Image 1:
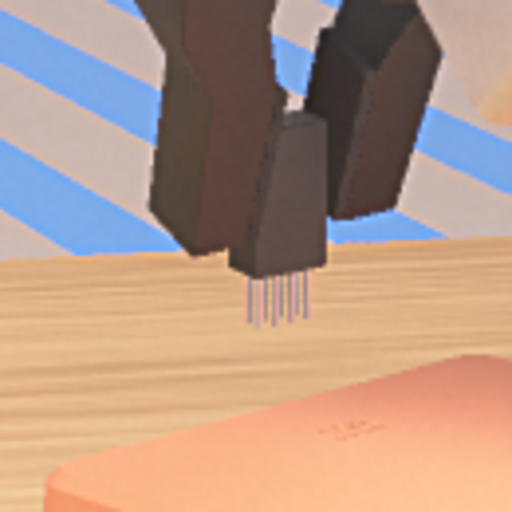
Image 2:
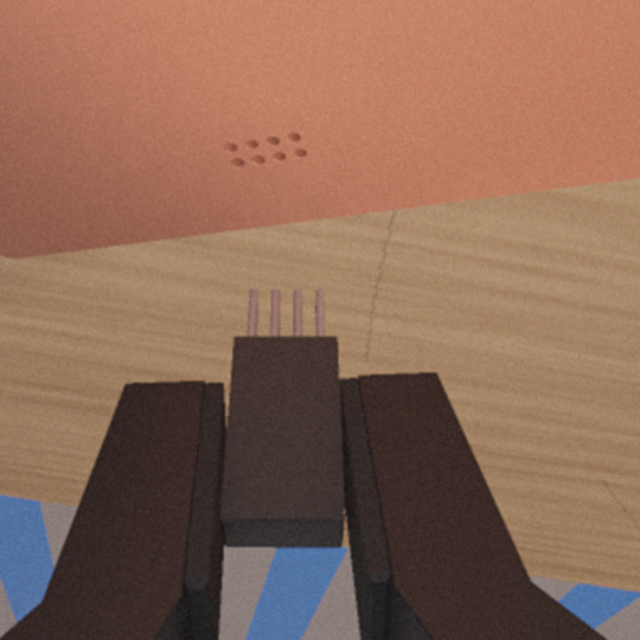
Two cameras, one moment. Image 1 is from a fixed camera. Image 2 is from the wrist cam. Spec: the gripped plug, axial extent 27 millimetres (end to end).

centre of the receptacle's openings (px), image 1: (351, 429)
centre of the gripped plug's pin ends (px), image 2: (286, 298)

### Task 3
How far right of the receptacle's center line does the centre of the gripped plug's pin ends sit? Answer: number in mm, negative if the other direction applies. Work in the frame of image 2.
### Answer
4.6

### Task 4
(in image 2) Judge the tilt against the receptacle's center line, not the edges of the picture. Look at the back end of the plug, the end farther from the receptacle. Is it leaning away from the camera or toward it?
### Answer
Toward it
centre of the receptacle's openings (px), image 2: (265, 150)

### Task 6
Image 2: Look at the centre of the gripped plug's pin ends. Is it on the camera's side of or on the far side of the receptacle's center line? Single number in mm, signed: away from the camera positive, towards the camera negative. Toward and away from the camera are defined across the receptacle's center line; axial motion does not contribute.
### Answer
12.4

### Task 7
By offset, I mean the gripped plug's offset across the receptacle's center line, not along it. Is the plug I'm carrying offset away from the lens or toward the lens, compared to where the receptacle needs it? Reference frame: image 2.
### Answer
It's offset away from the lens.
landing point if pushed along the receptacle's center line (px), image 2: (294, 225)
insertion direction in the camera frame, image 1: [-0.04, 0.99, 0.10]

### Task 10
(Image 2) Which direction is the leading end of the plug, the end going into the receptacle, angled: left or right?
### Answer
left

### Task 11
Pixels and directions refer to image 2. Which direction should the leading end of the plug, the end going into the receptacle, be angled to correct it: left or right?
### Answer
right
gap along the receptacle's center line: 11.1 mm
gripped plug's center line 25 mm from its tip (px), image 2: (283, 515)
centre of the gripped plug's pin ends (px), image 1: (277, 320)

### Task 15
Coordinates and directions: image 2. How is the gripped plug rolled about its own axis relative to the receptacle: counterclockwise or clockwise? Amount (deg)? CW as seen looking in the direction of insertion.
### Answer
clockwise, 16°

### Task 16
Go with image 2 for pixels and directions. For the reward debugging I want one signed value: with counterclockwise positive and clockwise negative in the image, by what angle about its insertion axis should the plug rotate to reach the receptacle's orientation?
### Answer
16°
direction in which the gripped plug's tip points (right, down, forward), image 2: [0.01, -0.68, 0.73]
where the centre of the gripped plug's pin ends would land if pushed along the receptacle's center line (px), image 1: (272, 404)
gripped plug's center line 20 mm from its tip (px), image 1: (277, 171)

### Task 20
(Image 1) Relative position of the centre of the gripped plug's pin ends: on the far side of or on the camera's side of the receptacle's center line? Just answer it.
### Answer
far side

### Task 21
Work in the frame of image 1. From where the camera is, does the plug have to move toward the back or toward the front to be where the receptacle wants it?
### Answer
front
